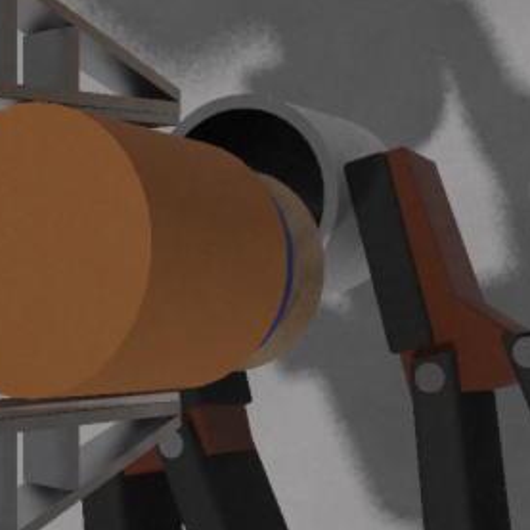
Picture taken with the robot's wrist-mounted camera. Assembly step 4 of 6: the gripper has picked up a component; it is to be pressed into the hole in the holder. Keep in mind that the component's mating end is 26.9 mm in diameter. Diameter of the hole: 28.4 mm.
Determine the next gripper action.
Swing the component's back end 3° down in the image and 5° closer to the camera, pivoting on its tip. Move the component 10.7 mm up in the image and 13.2 mm farther from the camera. Then slide it straight in.

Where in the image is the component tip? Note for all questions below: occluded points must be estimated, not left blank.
[237, 270]

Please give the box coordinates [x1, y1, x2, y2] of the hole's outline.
[161, 108, 324, 285]

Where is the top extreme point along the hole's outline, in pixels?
[244, 107]

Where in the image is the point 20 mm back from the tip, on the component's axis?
[159, 262]

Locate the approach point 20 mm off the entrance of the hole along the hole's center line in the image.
[185, 191]

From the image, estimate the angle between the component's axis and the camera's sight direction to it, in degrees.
28

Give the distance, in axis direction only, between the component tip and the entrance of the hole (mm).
30.0

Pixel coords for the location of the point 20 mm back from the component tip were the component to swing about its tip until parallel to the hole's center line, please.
[170, 271]

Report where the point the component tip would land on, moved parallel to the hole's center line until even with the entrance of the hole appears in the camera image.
[315, 268]

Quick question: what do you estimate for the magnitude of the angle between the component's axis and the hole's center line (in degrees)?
5
